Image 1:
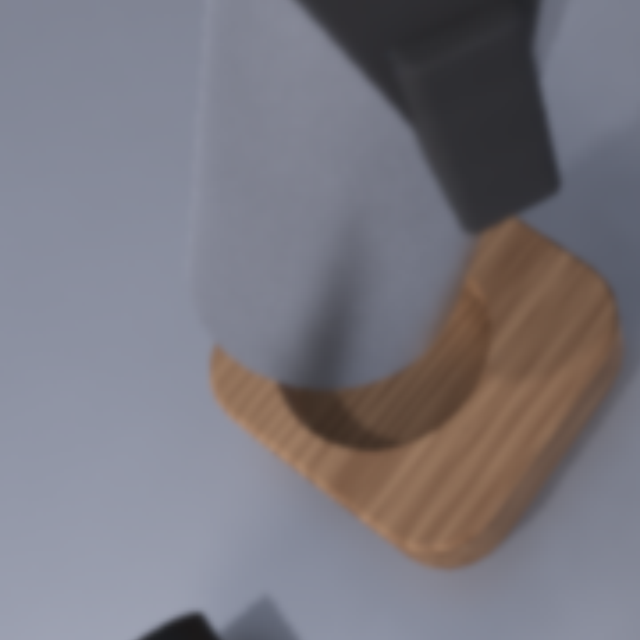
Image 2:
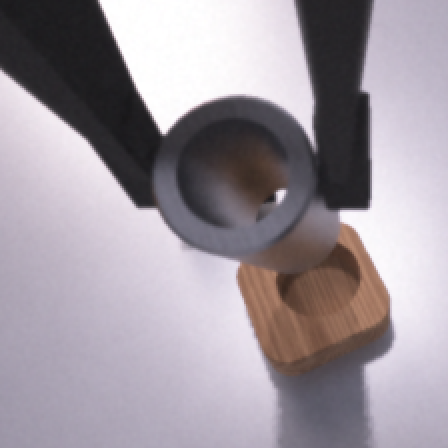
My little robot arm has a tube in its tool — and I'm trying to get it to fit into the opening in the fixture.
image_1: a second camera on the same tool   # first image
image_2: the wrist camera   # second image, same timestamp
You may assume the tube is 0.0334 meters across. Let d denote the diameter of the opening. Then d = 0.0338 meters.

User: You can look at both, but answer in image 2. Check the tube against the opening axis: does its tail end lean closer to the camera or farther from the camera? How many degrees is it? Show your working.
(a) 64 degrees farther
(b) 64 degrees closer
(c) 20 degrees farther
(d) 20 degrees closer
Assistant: Tip at [290, 222]
50 mm back along its center line: [256, 193]
If it were straight, that would be at [262, 124]
The difference has a component of 57.1 px closer to the camera
At about 3.28 px/mm, that's 57.1 / 3.28 = 17.4 mm
Its tail end leans asin(17.4 / 50) = 20° that way, so its tip points farther from the camera
Answer: d
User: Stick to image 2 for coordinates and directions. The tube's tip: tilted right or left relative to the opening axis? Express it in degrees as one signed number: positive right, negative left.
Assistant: 6
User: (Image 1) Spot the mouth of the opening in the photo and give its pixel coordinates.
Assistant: [382, 340]
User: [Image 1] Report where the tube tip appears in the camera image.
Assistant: [328, 264]
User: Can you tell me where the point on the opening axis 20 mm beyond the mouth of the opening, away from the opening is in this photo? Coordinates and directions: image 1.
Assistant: [354, 297]
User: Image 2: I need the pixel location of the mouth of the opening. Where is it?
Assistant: [318, 276]
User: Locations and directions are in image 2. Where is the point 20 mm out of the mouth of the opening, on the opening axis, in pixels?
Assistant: [313, 254]
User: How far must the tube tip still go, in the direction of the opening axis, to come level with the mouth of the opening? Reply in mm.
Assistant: 44.4 mm
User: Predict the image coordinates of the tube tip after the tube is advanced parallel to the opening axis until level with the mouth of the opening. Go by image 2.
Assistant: [305, 277]
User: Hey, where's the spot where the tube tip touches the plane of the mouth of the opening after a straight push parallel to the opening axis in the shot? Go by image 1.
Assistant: [397, 367]
